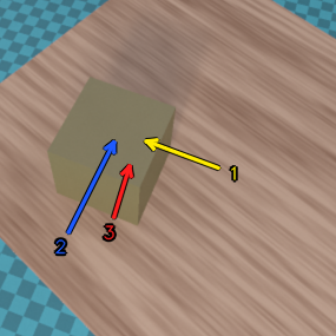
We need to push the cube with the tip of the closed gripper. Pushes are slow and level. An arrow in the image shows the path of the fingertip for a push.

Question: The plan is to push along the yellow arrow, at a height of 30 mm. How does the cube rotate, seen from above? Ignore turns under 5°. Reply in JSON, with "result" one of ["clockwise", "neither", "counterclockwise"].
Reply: {"result": "counterclockwise"}
